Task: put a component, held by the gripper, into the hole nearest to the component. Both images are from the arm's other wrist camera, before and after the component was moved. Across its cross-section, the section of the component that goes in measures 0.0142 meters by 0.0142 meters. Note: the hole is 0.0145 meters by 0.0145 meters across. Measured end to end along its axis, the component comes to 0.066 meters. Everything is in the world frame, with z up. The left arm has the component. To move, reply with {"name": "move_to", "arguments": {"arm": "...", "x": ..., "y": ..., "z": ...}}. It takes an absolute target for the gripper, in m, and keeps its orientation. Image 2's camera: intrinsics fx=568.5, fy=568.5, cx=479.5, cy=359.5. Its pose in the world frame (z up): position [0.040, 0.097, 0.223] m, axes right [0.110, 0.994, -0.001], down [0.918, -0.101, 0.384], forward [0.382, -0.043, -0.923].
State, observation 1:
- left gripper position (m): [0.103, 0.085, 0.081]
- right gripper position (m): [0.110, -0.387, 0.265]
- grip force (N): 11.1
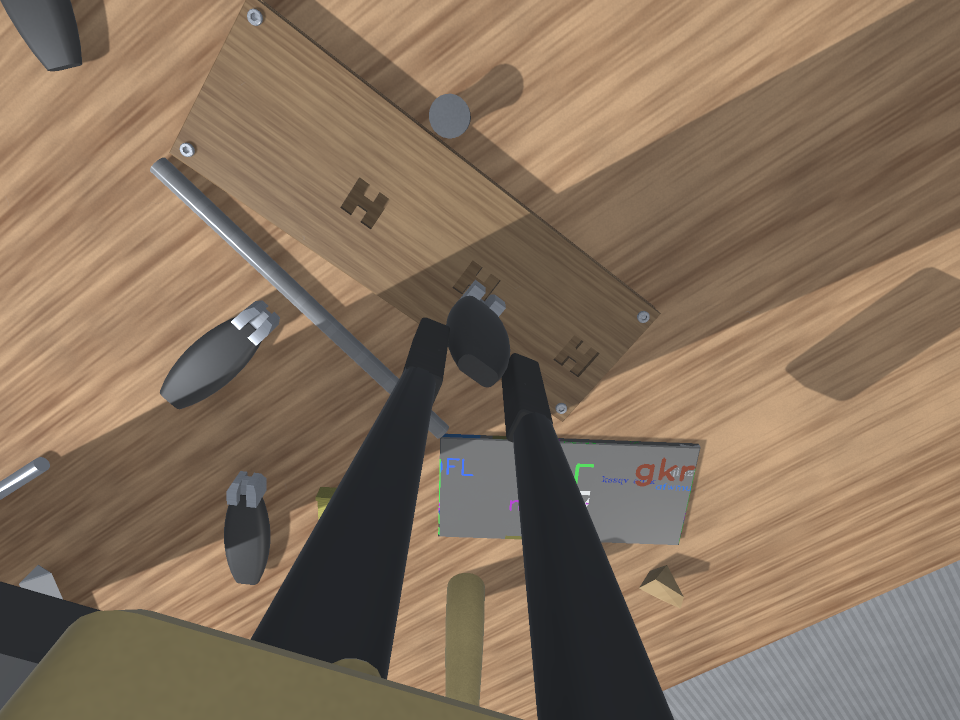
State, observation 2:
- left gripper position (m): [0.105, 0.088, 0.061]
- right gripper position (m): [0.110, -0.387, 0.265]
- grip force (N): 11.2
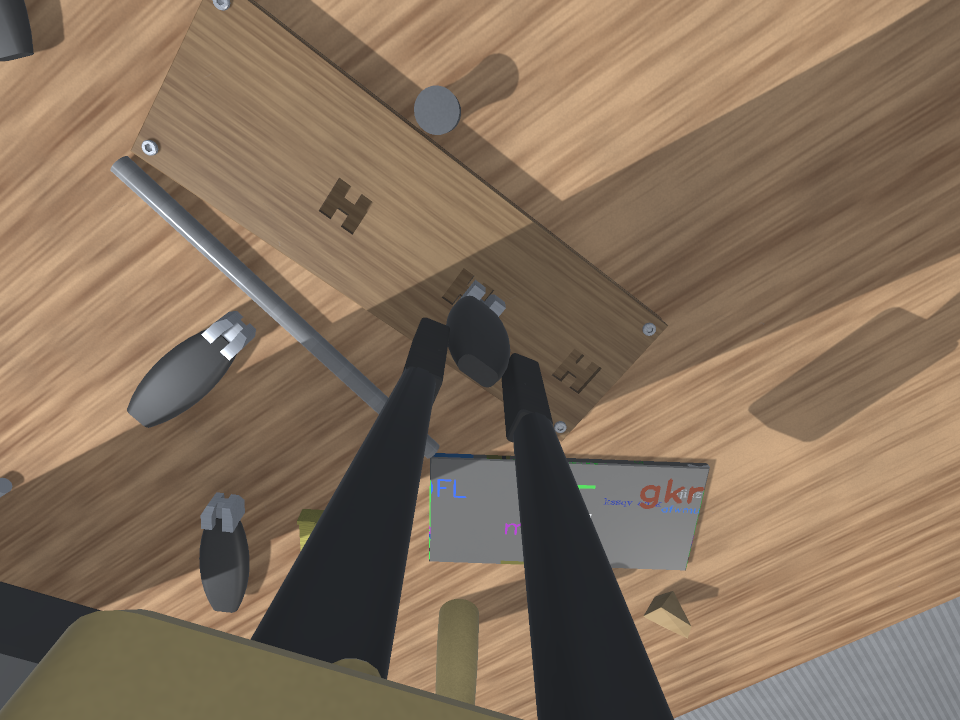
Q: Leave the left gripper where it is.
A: {"name": "move_to", "arguments": {"arm": "left", "x": 0.105, "y": 0.088, "z": 0.061}}
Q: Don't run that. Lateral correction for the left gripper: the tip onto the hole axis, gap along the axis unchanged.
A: {"name": "move_to", "arguments": {"arm": "left", "x": 0.102, "y": 0.084, "z": 0.061}}
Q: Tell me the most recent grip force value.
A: 11.2 N
